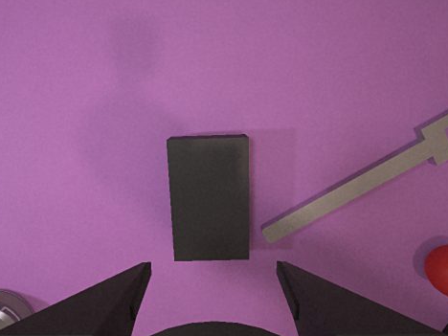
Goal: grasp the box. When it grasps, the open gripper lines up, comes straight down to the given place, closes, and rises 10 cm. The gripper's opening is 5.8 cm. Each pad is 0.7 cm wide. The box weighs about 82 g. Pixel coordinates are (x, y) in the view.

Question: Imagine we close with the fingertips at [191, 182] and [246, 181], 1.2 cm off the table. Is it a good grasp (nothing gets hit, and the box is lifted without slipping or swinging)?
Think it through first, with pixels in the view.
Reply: Way in: a finger hits the box at [189, 190].
Answer: No
